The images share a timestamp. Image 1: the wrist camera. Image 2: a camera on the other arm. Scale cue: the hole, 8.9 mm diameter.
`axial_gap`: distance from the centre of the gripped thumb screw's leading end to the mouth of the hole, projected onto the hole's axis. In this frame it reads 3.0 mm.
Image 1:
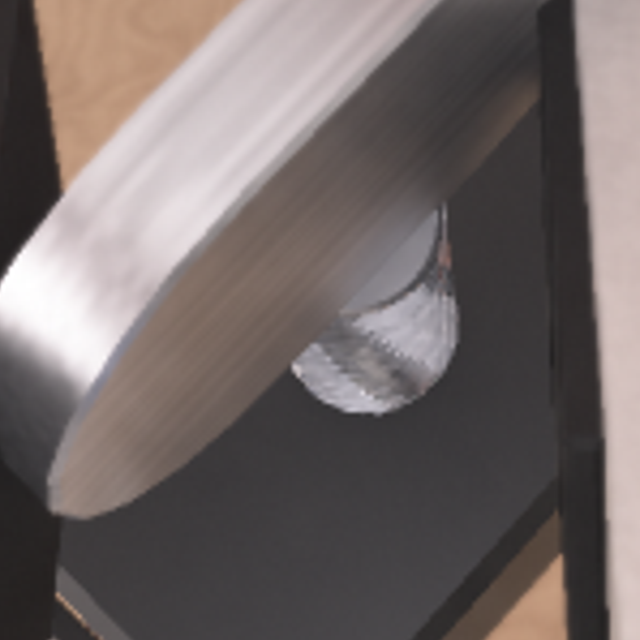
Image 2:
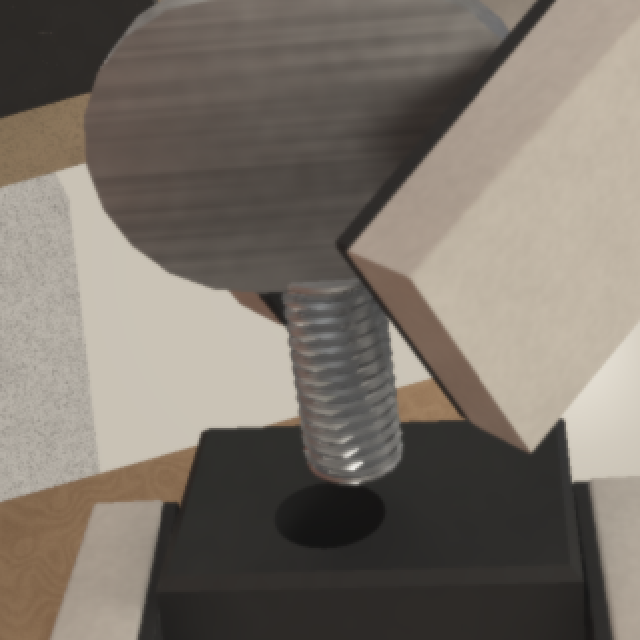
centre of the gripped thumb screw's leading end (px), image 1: [369, 325]
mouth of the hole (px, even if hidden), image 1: [348, 255]
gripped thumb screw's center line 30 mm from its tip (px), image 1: [324, 122]
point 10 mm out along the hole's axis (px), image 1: [335, 202]
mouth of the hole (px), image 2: [329, 514]
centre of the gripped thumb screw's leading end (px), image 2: [354, 458]
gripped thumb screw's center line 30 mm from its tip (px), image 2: [309, 112]
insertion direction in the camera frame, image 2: [0.08, 0.90, 0.44]
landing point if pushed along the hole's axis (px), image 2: [357, 488]
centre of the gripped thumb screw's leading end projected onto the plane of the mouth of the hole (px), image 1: [372, 339]

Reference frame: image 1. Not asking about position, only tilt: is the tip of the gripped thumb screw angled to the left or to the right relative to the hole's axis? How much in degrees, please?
0°

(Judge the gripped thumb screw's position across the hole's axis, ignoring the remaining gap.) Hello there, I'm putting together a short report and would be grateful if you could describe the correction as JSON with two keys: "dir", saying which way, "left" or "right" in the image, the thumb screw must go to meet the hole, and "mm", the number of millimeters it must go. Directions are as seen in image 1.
{"dir": "left", "mm": 1}

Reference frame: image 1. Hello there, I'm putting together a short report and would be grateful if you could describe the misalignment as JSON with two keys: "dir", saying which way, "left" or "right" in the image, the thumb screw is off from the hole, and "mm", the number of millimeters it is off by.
{"dir": "right", "mm": 1}

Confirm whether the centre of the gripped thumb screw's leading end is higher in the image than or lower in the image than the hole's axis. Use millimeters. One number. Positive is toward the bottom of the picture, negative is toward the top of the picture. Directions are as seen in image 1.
+4

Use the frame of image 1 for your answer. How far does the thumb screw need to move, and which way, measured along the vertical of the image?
4 mm toward the top

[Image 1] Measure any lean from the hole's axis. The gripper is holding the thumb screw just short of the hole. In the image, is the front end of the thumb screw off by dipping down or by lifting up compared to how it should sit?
down

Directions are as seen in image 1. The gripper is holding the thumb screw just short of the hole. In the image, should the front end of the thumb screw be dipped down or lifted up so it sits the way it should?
up
